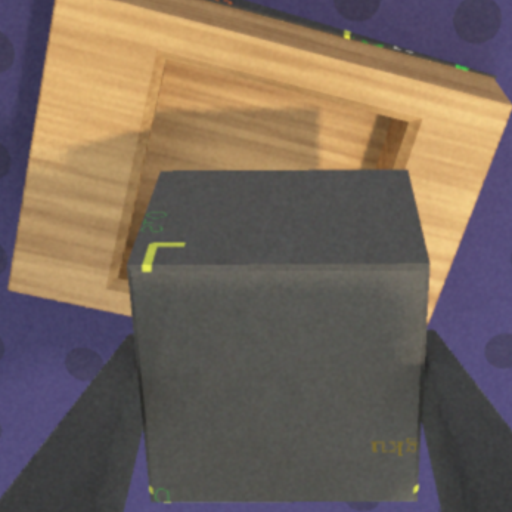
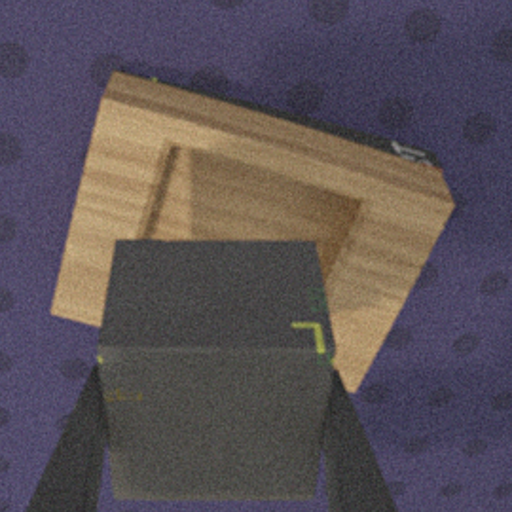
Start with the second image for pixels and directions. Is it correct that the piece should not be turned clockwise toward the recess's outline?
No
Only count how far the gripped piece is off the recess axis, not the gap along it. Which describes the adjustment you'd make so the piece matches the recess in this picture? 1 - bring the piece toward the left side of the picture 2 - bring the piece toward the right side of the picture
2
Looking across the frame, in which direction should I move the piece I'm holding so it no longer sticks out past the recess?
To the right.
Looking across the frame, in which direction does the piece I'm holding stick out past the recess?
To the left.
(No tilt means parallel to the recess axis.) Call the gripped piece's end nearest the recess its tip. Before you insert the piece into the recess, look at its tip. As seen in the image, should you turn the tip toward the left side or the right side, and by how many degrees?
The right side, 3 degrees
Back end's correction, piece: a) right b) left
b
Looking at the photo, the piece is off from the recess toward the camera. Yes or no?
Yes
